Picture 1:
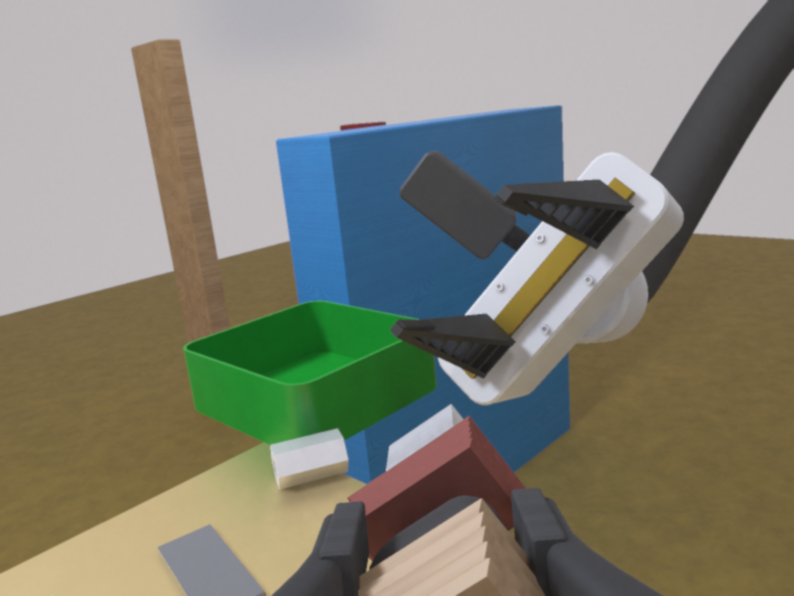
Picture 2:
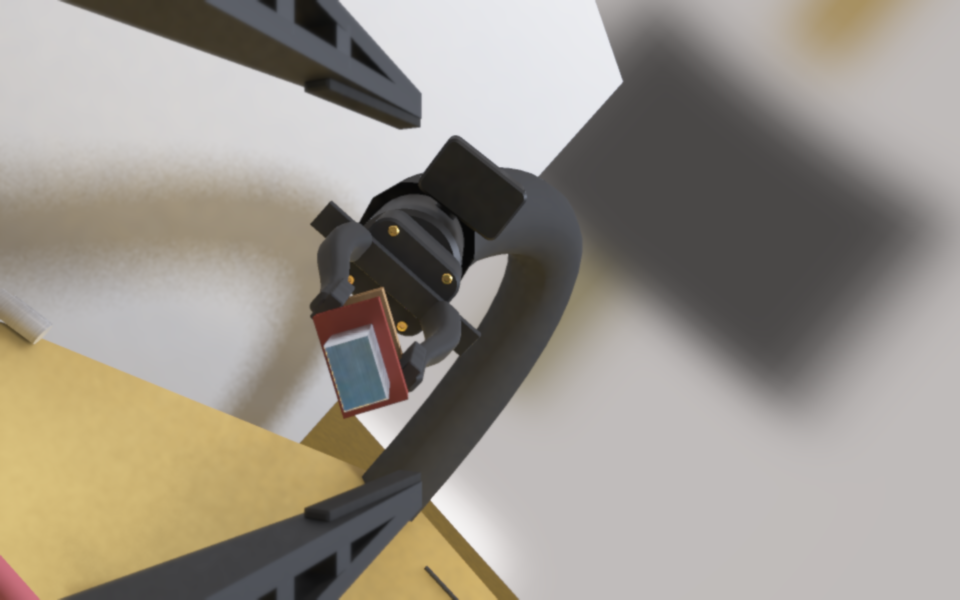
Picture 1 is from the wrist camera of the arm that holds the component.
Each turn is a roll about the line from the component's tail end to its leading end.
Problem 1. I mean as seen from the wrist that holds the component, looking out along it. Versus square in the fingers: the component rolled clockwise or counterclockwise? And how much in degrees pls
Counterclockwise, 32 deg
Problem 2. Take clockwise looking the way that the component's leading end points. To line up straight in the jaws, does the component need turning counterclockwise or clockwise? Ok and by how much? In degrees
Clockwise, 32 deg
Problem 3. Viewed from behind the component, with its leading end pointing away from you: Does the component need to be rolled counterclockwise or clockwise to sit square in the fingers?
Clockwise
